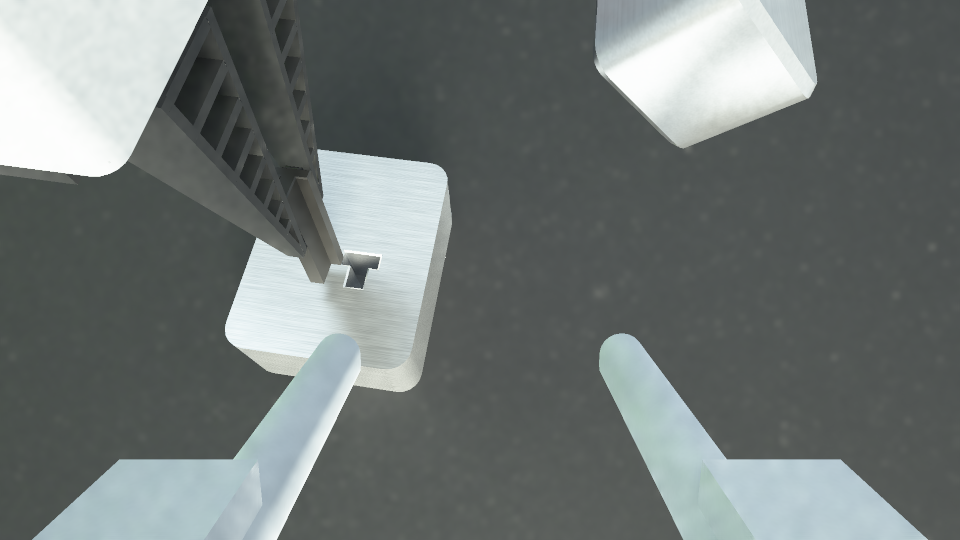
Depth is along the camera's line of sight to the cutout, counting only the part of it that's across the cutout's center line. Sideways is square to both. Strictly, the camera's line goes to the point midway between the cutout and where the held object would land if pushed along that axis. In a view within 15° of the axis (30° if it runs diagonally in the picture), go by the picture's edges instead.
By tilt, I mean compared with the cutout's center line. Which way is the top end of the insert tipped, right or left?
It's tipped right.

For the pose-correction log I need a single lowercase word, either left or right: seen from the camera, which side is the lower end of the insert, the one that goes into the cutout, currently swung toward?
left

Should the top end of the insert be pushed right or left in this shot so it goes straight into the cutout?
Left.

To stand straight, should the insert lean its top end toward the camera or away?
toward

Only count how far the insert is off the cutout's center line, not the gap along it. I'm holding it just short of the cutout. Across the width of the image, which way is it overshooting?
To the left.

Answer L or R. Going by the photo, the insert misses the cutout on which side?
L
